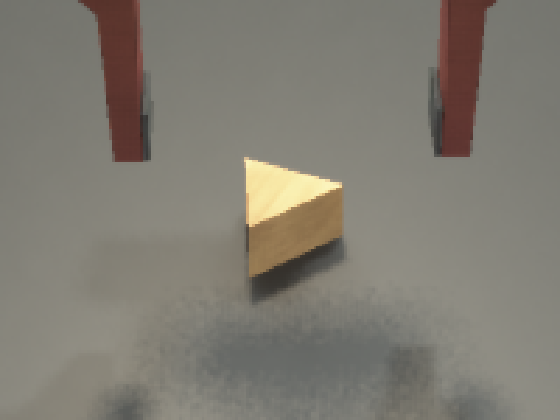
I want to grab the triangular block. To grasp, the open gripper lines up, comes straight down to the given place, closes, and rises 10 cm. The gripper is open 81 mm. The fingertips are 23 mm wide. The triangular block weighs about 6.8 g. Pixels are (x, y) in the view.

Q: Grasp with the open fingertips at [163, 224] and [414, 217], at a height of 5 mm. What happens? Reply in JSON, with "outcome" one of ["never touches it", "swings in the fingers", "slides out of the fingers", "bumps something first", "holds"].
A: {"outcome": "holds"}
